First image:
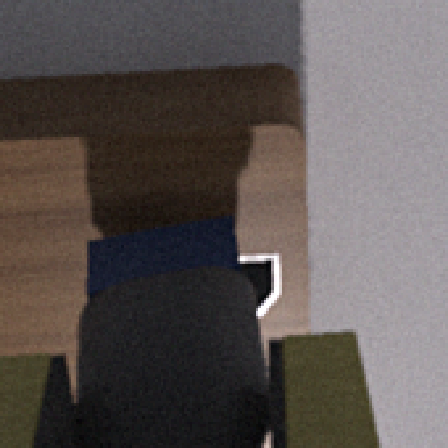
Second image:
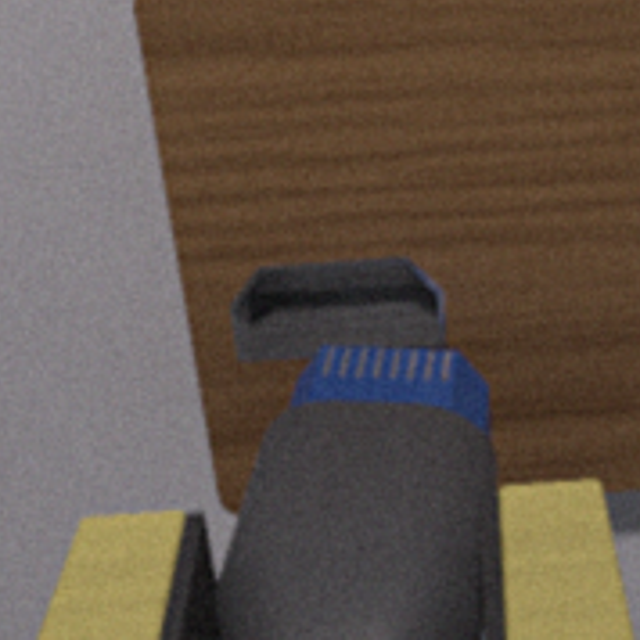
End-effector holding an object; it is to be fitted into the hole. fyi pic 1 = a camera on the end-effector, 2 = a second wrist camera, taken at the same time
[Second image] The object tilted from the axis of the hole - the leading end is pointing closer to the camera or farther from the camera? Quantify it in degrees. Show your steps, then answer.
If it were straight, the object would be seen about 50° from end-on
It's seen about 47° from end-on
Its back end leans 50 - 47 = 3° closer to the camera, so its leading end points farther from the camera
So: 3° farther
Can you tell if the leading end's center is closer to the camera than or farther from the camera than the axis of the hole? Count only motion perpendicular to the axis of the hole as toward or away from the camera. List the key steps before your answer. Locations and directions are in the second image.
The second image: leading end at (394, 387), hole at (338, 308)
The first image: leading end at (164, 252), hole at (206, 290)
Let g be the gap along the axis, d the offset away from the second image's camera, and s the offset to the right in the second image
s ≈ 6.3 mm
In the second image it looks 7.1 mm out along the axis: 0.73 g + 0.68 d - 0.02 s = 7.1
In the first image it looks -4.6 mm out along the axis: 0.78 g - 0.62 d - 0.02 s = -4.6
Solving: g = 1.5 mm, d = 9.1 mm
So: farther
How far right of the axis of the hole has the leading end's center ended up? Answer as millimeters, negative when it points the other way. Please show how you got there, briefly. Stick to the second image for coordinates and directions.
Leading end at (394, 387), hole at (338, 308)
Gap along the axis ≈ 1.5 mm
Pushed straight in, it lands at (394, 375)
Its miss has a component of 61.0 px right
Scale that way ≈ 9.71 px/mm
Offset = 61.0 / 9.71 = 6.3 mm
So: 6.3
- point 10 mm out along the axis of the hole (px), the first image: (203, 357)
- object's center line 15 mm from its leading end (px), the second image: (366, 522)
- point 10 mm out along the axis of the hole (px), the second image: (329, 394)
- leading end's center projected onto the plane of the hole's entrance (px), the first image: (165, 244)
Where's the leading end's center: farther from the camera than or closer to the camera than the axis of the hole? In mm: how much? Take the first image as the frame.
9.1 mm closer
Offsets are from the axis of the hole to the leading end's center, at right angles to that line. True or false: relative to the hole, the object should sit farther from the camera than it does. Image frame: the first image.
True
